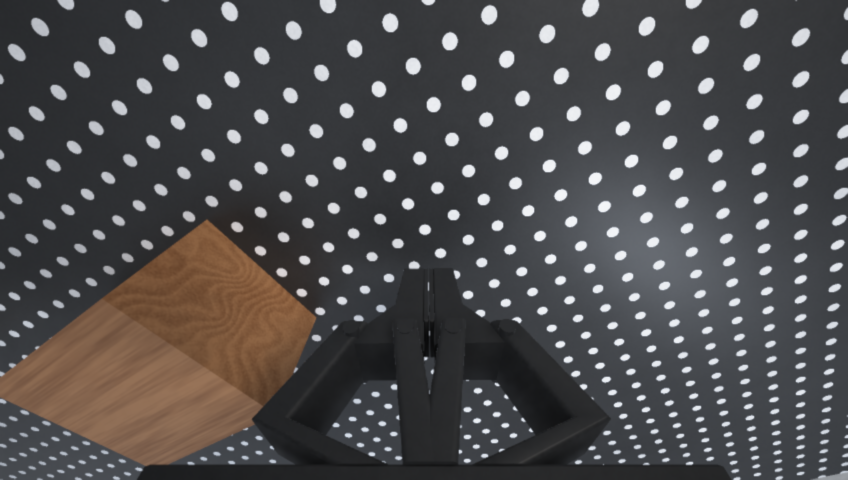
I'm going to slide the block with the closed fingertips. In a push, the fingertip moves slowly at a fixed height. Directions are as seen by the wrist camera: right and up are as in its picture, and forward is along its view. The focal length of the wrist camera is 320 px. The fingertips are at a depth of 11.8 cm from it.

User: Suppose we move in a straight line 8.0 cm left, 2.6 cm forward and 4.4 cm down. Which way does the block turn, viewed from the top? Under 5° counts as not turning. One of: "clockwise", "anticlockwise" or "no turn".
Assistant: clockwise
